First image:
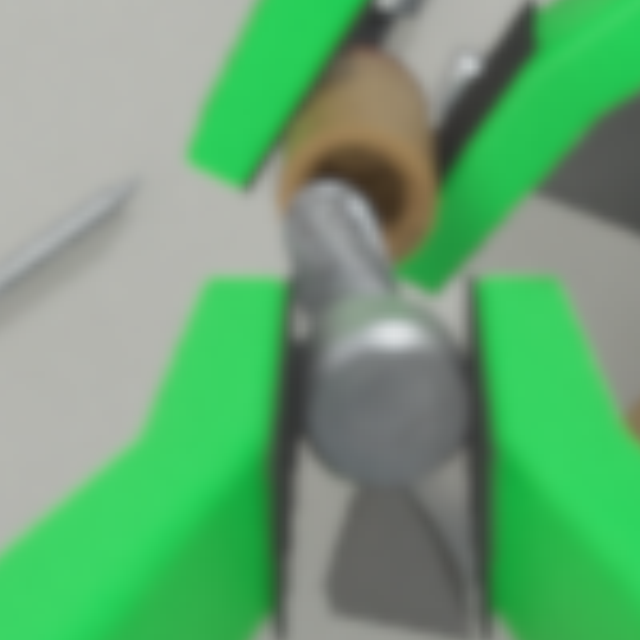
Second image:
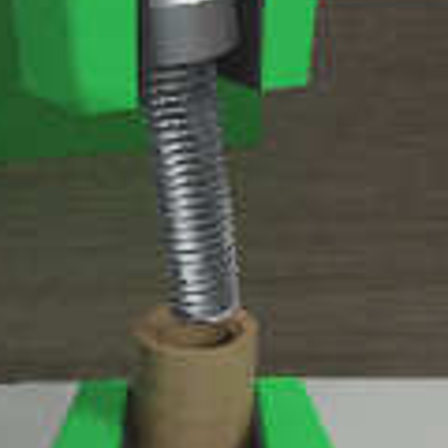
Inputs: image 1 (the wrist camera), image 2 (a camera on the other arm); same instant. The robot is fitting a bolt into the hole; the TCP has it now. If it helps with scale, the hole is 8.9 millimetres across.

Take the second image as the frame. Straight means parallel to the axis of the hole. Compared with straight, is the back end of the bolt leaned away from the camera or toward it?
Toward the camera
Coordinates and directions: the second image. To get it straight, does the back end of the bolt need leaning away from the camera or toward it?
Away from the camera
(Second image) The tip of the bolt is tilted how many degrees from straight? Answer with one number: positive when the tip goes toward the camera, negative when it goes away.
-5°
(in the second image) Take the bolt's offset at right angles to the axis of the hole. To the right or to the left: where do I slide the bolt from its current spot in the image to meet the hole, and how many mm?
To the left, 1.2 mm
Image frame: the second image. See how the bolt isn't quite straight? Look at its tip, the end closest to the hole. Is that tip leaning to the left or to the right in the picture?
Right
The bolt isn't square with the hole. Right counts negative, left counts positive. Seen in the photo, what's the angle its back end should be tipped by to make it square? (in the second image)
-7°
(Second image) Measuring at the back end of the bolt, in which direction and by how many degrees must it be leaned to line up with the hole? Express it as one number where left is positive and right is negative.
-7°
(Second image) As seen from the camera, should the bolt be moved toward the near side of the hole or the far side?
near
